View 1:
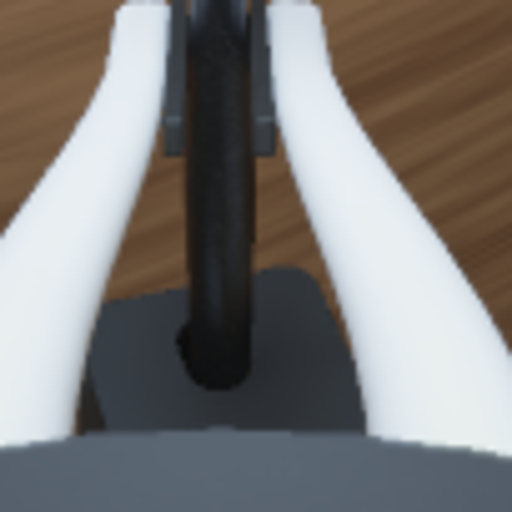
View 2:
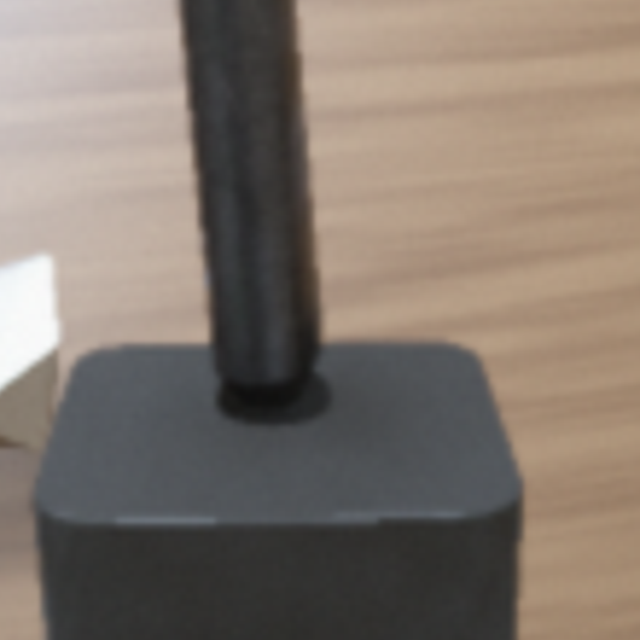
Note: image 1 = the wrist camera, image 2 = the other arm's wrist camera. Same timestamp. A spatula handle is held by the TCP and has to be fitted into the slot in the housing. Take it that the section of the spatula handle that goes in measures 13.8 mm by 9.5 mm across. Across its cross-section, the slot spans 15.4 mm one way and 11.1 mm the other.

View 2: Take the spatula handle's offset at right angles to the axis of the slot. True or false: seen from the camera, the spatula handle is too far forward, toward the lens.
True
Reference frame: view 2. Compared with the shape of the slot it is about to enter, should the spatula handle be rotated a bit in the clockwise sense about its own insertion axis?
No
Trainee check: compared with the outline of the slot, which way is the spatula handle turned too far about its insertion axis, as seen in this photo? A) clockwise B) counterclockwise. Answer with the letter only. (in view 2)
A
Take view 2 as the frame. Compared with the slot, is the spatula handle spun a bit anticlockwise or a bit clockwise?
clockwise
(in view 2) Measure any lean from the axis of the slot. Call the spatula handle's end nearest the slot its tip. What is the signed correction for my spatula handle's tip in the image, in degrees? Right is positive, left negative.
-3.9°
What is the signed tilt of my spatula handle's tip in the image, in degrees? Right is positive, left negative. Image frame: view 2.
3.9°
